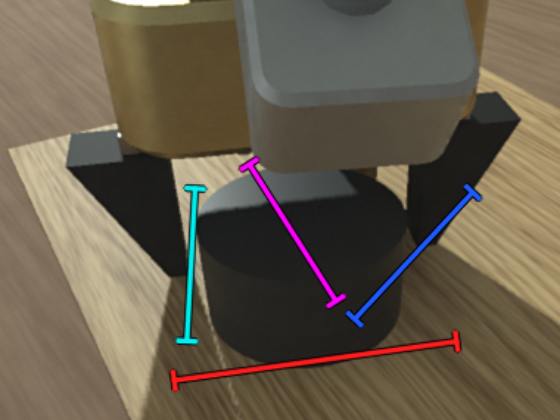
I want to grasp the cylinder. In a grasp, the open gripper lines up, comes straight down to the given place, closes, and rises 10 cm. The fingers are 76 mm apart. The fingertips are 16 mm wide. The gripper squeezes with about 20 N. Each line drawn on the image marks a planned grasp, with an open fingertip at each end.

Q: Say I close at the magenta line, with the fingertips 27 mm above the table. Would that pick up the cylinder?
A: Yes.
